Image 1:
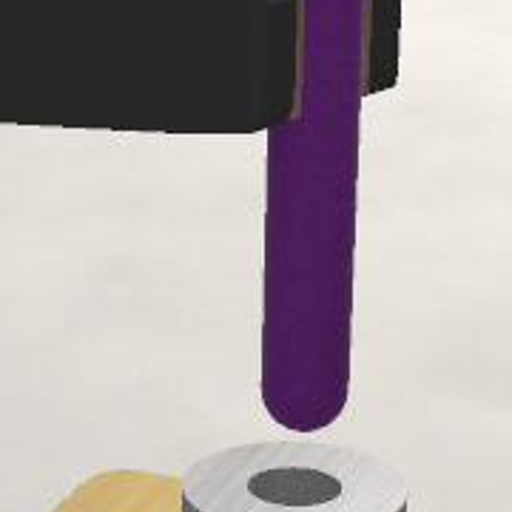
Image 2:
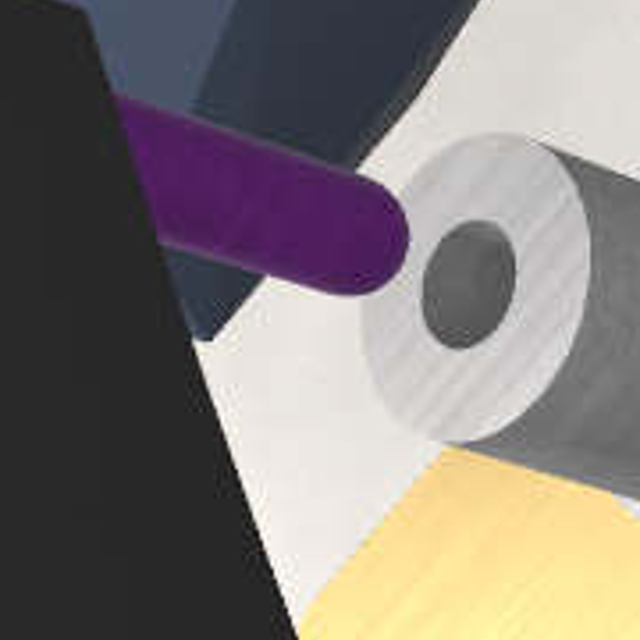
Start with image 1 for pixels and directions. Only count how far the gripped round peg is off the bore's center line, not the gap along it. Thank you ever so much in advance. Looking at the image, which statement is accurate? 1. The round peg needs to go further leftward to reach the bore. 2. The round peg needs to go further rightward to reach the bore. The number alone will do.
1
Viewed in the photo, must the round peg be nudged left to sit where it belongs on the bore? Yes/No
Yes
